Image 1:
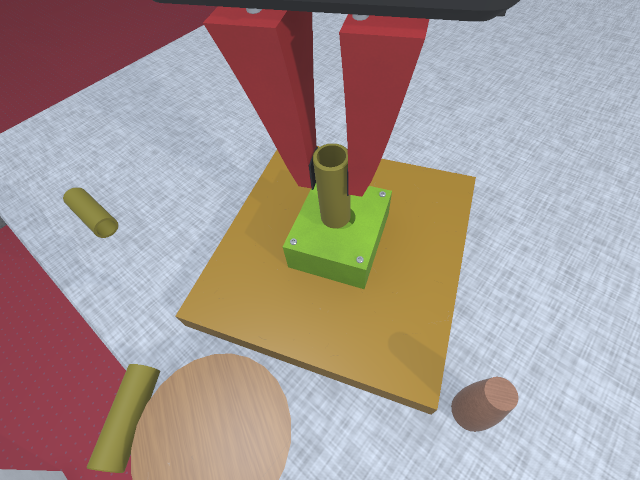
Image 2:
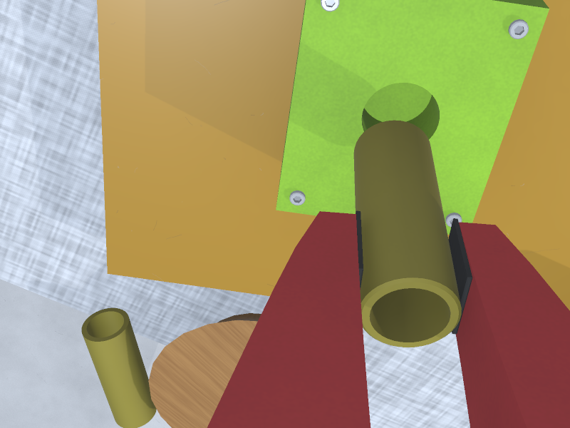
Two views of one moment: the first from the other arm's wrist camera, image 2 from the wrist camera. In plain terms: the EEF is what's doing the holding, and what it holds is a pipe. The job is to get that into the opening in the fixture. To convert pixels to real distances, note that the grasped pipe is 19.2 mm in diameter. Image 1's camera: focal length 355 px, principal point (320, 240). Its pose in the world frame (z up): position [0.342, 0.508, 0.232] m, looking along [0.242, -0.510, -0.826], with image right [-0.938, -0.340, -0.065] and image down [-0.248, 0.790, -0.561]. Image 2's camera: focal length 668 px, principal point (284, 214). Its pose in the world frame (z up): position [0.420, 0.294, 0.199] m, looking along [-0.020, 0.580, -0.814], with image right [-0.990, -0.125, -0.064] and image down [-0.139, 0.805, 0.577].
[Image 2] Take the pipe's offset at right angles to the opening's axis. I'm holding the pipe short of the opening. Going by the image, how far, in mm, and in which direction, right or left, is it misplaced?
3.3 mm, left

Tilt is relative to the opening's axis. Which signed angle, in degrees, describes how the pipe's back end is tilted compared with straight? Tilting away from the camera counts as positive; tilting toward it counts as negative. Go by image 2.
+4°

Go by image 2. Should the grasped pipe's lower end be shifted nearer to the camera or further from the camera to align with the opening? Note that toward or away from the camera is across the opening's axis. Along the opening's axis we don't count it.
nearer

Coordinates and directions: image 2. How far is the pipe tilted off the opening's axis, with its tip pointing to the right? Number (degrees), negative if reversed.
1
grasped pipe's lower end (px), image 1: (335, 215)
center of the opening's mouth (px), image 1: (340, 217)
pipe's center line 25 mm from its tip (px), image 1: (333, 191)
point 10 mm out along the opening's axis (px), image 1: (340, 207)
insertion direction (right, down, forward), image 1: [0.06, 0.56, 0.83]
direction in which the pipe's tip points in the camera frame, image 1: [0.08, 0.50, 0.86]
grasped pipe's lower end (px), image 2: (392, 153)
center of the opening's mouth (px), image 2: (400, 118)
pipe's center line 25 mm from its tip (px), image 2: (399, 216)
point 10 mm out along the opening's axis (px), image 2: (403, 137)
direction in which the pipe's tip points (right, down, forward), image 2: [0.06, -0.63, 0.77]
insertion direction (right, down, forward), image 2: [0.06, -0.58, 0.81]
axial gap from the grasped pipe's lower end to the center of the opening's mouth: 8.0 mm
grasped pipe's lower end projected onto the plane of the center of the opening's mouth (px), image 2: (390, 137)
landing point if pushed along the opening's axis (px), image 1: (336, 223)
